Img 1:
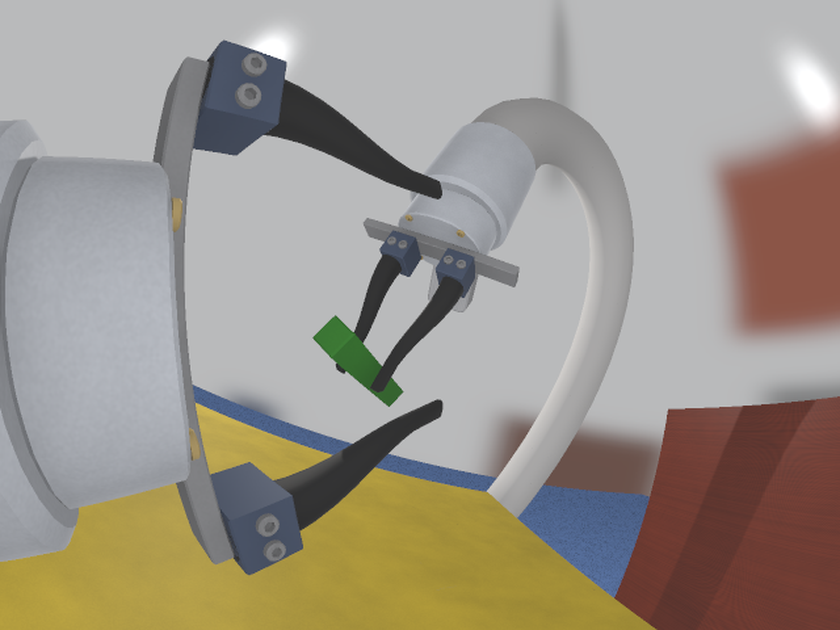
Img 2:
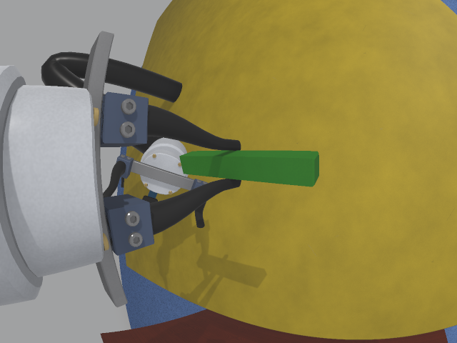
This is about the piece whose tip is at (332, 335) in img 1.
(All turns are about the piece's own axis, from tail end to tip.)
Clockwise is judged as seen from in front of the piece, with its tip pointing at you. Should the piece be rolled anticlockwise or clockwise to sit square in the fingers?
anticlockwise
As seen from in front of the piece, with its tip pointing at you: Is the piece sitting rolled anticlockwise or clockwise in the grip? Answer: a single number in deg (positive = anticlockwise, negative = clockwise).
-15.3
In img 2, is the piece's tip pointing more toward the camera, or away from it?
away
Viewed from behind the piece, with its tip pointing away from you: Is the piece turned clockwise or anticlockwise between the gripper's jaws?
anticlockwise
